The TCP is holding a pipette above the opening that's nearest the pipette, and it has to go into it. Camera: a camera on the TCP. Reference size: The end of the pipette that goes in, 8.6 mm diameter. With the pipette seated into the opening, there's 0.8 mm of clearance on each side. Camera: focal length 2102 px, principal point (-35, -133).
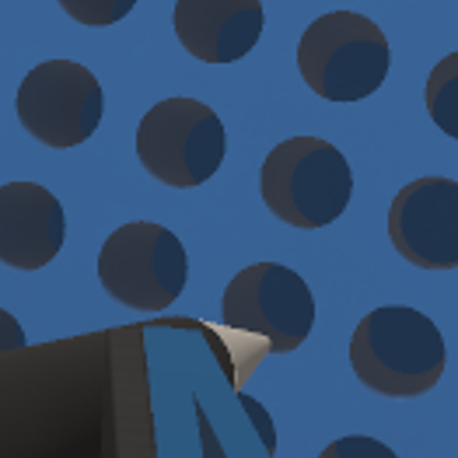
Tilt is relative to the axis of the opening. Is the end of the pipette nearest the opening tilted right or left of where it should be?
right
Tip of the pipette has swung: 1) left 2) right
2
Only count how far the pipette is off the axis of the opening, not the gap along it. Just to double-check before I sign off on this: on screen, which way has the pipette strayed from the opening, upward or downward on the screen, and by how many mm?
Downward, 1.8 mm
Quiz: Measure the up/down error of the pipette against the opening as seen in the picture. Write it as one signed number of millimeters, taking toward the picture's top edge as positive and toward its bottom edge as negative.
-1.8 mm
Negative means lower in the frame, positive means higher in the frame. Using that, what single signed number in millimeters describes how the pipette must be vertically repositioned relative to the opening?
+1.8 mm
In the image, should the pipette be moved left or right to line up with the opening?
Left
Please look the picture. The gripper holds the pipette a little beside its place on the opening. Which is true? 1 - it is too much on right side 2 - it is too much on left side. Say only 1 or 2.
1
